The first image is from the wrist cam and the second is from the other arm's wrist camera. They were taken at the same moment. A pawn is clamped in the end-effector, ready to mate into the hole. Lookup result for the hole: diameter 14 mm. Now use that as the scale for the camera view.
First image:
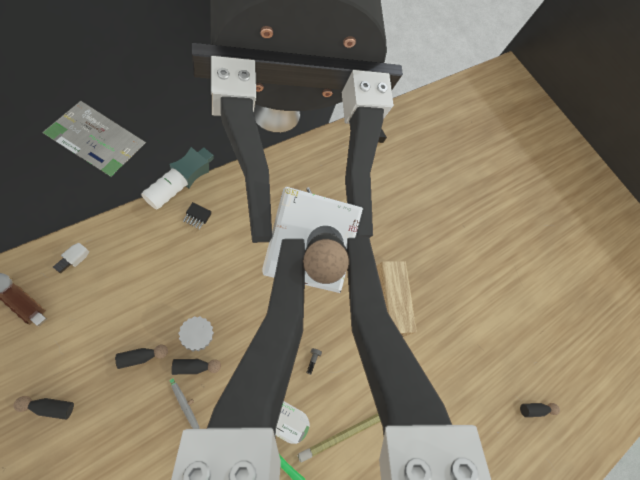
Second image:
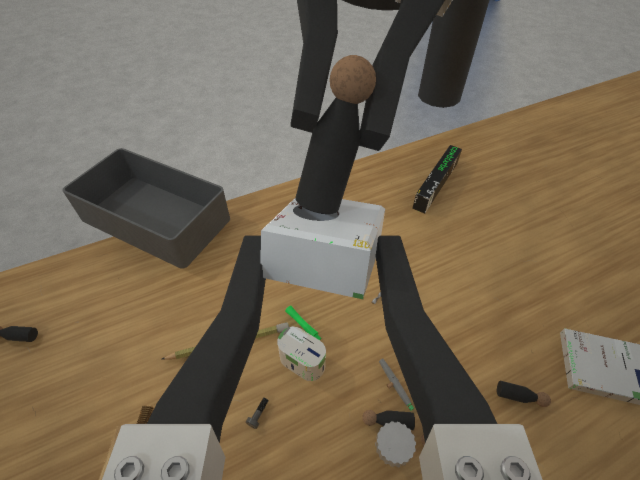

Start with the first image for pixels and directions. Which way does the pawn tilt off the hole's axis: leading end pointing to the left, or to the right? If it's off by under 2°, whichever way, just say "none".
Right
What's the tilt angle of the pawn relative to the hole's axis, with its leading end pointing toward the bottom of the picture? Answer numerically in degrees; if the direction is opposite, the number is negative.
1
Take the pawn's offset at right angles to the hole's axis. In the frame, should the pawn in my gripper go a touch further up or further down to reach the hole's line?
up
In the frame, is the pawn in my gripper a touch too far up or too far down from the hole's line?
down
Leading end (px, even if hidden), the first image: (325, 251)
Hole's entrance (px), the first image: (325, 244)
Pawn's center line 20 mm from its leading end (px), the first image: (325, 256)
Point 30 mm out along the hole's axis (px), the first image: (343, 252)
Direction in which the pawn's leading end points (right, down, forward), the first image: [0.01, -0.04, 1.00]
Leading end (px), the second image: (316, 204)
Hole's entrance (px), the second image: (316, 211)
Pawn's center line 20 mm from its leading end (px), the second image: (335, 141)
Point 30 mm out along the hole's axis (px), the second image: (325, 107)
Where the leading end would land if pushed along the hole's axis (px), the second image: (316, 208)
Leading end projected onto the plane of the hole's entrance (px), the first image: (325, 250)
